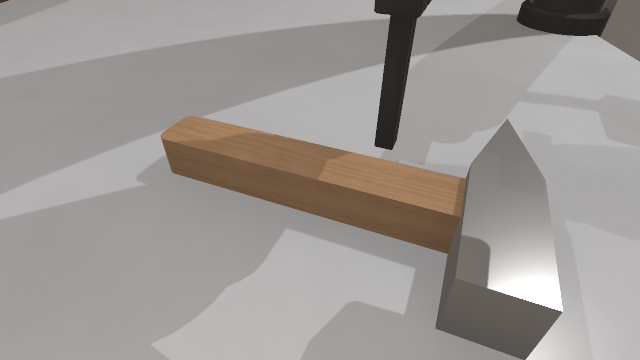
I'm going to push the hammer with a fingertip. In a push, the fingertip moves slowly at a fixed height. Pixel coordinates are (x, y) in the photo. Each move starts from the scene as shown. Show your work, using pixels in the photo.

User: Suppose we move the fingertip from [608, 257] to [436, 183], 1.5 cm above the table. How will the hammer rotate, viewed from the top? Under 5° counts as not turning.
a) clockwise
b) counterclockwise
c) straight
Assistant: Center of mass: [476, 220]
Looking along the push, its line passes 1.1 cm right of the center of mass.
Pushing on the right turns it counterclockwise.
Answer: b

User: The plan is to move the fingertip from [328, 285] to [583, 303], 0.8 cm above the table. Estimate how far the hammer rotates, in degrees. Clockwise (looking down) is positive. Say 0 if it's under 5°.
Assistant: Center of mass: [476, 220]
Looking along the push, its line passes 3.2 cm right of the center of mass.
Pushing on the right turns it counterclockwise.
Answer: -49
